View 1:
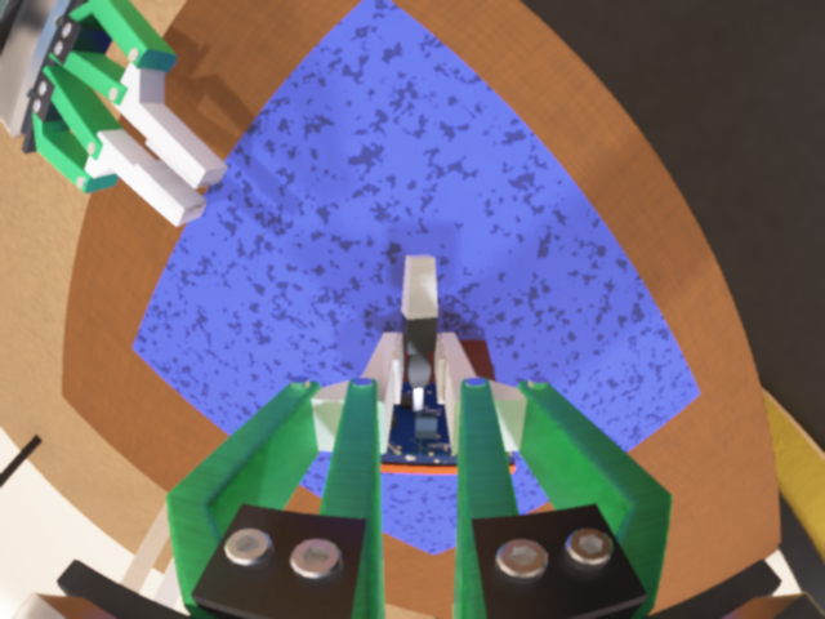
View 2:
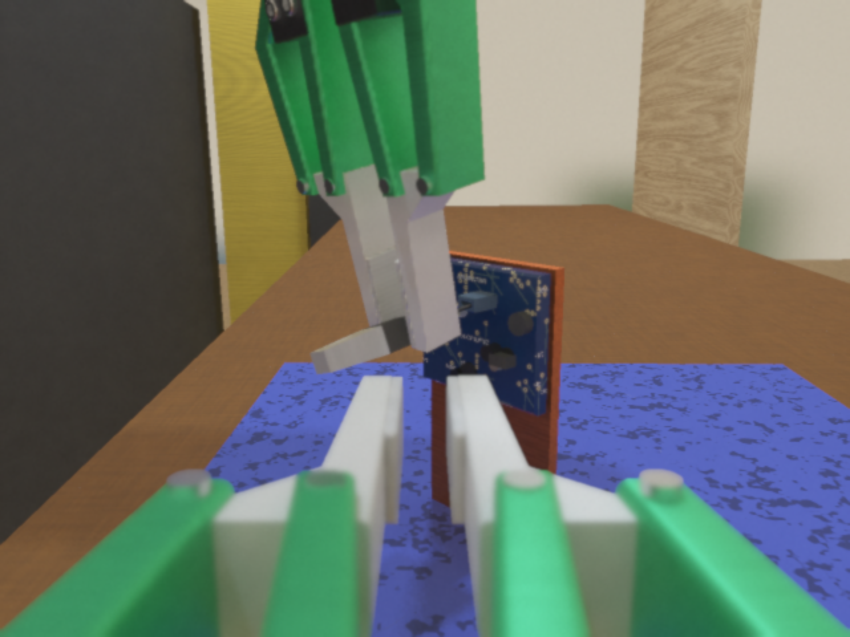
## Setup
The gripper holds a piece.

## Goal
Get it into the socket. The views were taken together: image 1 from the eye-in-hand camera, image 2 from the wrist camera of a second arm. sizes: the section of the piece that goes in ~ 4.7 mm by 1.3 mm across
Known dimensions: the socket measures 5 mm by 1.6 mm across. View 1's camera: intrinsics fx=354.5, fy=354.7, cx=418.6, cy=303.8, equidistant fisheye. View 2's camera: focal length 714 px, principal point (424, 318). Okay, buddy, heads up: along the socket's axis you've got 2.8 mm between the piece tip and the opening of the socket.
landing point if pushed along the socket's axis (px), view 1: (417, 414)
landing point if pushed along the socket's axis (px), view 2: (473, 305)
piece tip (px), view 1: (417, 409)

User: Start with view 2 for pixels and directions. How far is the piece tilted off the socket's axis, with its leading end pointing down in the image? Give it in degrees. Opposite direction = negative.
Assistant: -6

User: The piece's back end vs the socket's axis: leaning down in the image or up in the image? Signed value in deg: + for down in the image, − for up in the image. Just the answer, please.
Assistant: 6

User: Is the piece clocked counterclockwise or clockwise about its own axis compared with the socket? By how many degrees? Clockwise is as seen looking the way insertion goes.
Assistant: counterclockwise, 18 deg
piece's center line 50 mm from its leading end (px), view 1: (419, 283)

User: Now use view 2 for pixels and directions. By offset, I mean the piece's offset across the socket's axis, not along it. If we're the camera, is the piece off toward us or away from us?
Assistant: toward us

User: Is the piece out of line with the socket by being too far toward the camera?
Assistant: Yes
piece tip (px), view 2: (467, 306)
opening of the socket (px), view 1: (426, 414)
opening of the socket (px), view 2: (466, 304)
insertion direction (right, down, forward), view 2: [0.74, -0.17, 0.65]

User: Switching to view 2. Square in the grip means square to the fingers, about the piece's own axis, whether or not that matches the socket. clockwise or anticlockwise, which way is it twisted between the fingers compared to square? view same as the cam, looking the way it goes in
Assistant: anticlockwise

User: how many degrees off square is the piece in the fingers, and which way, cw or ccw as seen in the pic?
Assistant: 16° ccw

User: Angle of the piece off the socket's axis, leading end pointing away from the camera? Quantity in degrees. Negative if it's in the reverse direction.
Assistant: -2

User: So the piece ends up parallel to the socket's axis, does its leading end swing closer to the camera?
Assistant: no
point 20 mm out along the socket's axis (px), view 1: (427, 373)
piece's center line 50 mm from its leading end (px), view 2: (346, 352)

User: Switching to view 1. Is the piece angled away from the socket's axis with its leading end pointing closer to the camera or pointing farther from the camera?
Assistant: closer

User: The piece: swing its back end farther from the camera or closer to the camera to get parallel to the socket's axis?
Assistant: closer
